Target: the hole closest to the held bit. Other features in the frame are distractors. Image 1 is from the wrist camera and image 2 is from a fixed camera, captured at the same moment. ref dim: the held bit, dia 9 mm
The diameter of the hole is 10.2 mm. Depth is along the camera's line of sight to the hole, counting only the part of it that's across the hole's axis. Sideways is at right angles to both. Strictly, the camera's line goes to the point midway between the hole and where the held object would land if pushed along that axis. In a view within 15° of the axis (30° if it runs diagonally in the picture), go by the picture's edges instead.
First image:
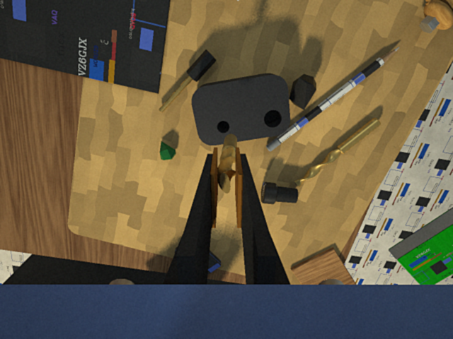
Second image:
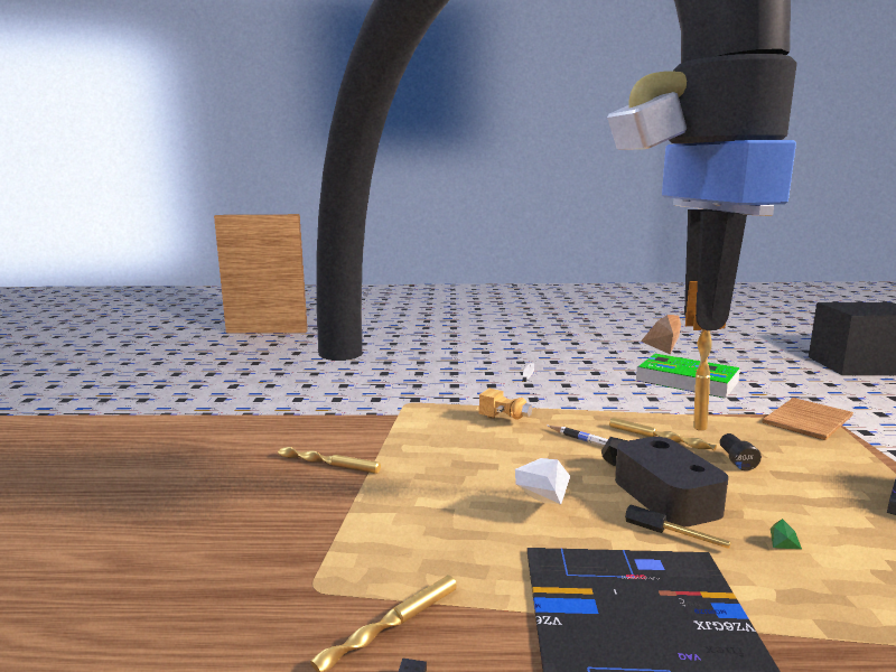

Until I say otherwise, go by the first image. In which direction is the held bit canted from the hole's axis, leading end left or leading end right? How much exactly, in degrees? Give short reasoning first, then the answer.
Leading end at (230, 139)
50 mm back along its center line: (228, 157)
If it were straight, that would be at (232, 165)
The difference has a component of 3.7 px left
At about 1.83 px/mm, that's 3.7 / 1.83 = 2.0 mm
Its back end leans asin(2.0 / 50) = 2° that way, so its leading end points right
=> 2° right
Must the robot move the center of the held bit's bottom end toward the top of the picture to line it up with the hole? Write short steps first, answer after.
Leading end at (230, 139), hole at (223, 126)
Gap along the axis ≈ 27.5 mm
Pushed straight in, it lands at (230, 130)
Its miss has a component of 3.6 px toward the bottom of the picture
Scale that way ≈ 1.21 px/mm
Offset = 3.6 / 1.21 = 3.0 mm
=> Yes
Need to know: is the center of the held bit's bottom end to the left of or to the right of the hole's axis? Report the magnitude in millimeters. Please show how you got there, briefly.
Leading end at (230, 139), hole at (223, 126)
Gap along the axis ≈ 27.5 mm
Pushed straight in, it lands at (230, 130)
Its miss has a component of 7.1 px right
Scale that way ≈ 1.23 px/mm
Offset = 7.1 / 1.23 = 5.8 mm
=> 5.8 mm right
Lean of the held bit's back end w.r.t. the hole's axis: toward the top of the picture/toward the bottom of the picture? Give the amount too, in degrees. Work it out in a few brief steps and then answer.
Leading end at (230, 139)
50 mm back along its center line: (228, 157)
If it were straight, that would be at (232, 165)
The difference has a component of 7.4 px toward the top of the picture
At about 1.72 px/mm, that's 7.4 / 1.72 = 4.3 mm
Its back end leans asin(4.3 / 50) = 5° that way, so its leading end points toward the bottom of the picture
=> 5° up
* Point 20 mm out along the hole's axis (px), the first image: (222, 133)
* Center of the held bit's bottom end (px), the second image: (700, 428)
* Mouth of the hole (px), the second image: (696, 468)
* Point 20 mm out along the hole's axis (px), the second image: (699, 442)
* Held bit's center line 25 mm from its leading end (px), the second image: (701, 395)
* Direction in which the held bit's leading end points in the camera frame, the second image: [0.09, 0.95, 0.31]
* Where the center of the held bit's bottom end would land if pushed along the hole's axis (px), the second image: (696, 464)
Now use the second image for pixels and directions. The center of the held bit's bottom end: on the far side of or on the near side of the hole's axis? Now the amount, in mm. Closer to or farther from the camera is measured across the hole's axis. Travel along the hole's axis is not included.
6.5 mm to the far side
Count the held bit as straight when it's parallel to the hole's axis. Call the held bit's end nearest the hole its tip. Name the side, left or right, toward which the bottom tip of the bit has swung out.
right
